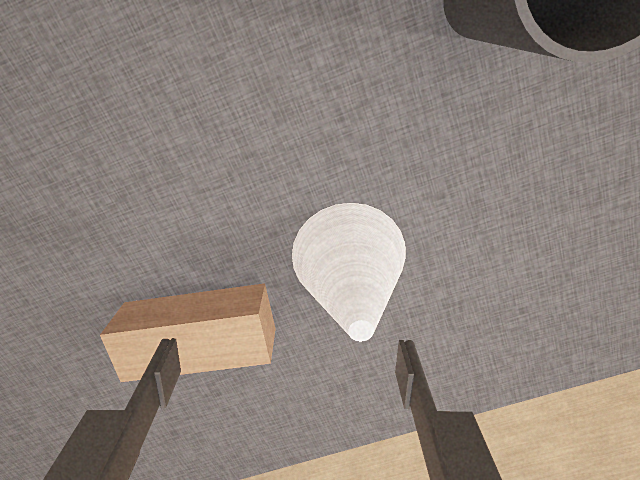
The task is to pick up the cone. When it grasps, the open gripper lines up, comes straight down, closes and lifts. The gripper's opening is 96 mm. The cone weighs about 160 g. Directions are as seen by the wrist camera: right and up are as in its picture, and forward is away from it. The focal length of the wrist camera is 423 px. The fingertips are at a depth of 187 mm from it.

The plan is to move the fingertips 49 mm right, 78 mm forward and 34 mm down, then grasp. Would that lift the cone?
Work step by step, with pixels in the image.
Open fingertips: (298, 374) and (451, 375)
Their height above the table: 66 mm
Way in: clear.
Between the pads: nothing. They close 26 mm to the side of it.
Answer: No.

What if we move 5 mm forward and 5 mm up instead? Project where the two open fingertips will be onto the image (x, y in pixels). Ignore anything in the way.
(182, 340) and (394, 341)

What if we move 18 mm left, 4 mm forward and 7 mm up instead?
(141, 336) and (354, 337)

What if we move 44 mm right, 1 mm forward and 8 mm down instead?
(278, 371) and (494, 372)

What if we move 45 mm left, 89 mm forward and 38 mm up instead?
(155, 258) and (302, 260)

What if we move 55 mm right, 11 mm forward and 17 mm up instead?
(305, 310) and (510, 312)

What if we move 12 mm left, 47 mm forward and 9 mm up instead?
(185, 314) and (358, 315)

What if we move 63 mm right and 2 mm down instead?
(321, 360) and (537, 361)
